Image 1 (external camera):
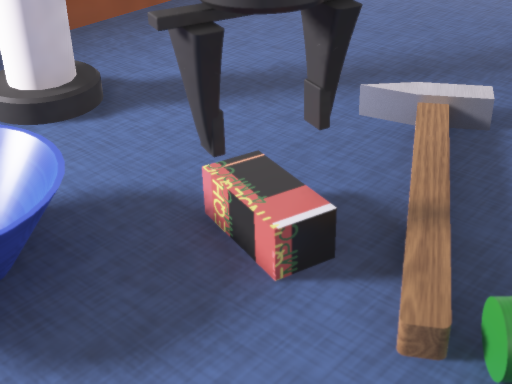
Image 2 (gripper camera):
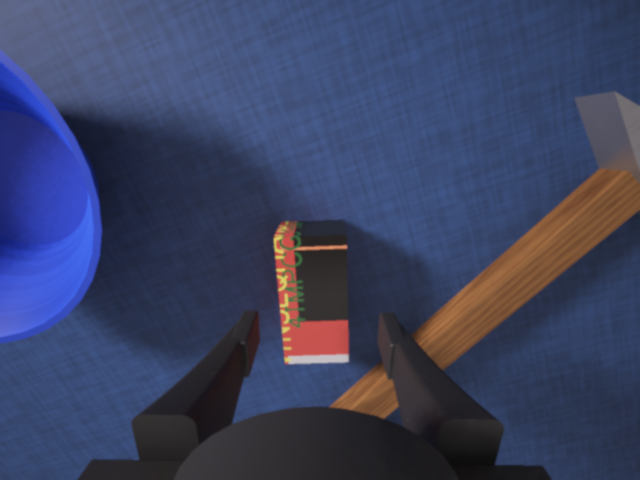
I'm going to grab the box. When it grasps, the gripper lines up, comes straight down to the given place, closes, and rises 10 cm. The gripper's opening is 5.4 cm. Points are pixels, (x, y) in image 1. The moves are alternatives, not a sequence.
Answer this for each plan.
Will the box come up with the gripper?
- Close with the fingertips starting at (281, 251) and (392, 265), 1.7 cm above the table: No.
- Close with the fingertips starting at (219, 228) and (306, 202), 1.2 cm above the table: Yes.
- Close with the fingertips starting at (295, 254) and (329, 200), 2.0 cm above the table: No.
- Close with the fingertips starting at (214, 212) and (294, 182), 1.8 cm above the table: Yes.
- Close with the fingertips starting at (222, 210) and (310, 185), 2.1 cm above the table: Yes.
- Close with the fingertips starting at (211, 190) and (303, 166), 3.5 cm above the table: No.
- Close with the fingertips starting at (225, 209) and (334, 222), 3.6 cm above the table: No.
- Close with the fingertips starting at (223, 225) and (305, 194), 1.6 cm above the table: Yes.
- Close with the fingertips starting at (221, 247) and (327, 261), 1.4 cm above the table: No.
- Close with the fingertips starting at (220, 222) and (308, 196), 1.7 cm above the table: Yes.
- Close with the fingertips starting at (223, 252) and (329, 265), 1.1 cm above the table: No.
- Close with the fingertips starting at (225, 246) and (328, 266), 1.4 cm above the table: No.
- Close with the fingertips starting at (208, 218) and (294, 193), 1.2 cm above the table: Yes.
